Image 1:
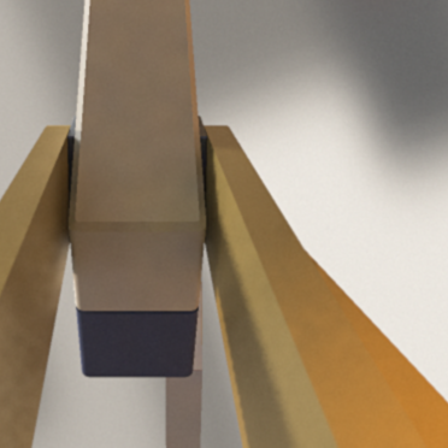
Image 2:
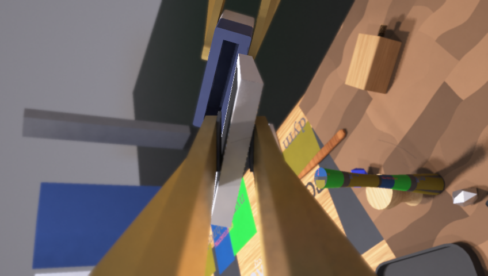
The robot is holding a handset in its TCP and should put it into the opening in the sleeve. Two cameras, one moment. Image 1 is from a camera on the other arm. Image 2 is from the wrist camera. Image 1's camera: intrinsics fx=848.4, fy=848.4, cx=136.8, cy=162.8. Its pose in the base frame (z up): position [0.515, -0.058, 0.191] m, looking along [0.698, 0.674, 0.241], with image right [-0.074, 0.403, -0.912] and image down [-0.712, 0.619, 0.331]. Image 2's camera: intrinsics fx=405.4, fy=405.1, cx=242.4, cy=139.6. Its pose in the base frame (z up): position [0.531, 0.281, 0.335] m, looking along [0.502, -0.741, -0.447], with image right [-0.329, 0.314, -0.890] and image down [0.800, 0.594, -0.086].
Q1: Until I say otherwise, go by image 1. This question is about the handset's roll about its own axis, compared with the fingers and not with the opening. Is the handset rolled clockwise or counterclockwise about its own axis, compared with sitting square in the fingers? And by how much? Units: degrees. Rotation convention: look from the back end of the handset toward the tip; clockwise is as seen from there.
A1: Clockwise, 11°
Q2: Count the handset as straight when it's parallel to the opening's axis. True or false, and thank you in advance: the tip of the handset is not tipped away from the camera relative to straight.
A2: False
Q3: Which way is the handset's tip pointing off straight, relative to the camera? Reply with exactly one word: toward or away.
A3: away
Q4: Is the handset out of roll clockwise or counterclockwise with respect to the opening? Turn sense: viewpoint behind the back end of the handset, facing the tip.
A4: Counterclockwise
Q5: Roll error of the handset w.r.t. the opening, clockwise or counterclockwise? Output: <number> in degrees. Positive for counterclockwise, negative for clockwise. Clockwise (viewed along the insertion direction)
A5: +3
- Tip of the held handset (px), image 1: [185, 288]
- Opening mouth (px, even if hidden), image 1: [137, 241]
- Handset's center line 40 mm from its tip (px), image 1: [184, 411]
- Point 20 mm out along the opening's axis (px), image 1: [137, 296]
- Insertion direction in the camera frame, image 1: [0.00, -0.70, -0.71]
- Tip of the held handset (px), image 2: [235, 100]
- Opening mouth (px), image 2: [220, 84]
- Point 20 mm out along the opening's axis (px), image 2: [215, 98]
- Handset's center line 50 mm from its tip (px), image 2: [235, 121]
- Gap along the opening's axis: 16.5 mm
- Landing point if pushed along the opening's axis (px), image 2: [238, 88]
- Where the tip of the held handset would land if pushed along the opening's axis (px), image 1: [188, 242]
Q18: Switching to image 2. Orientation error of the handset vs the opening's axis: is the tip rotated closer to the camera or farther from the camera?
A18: Farther
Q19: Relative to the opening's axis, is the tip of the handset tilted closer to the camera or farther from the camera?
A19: Farther
